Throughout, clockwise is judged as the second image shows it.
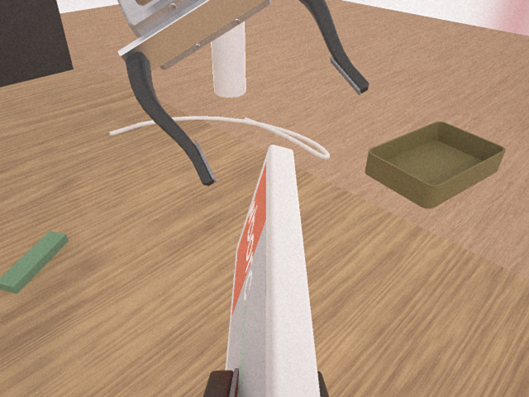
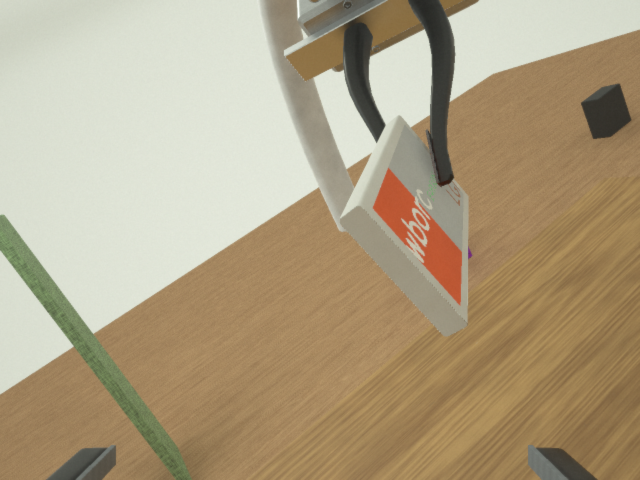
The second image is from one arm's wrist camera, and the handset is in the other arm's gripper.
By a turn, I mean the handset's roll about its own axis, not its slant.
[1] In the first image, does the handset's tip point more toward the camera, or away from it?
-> away

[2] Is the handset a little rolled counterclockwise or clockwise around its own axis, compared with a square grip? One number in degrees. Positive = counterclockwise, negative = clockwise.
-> 16

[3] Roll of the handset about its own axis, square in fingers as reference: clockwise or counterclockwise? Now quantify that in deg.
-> counterclockwise, 16 deg
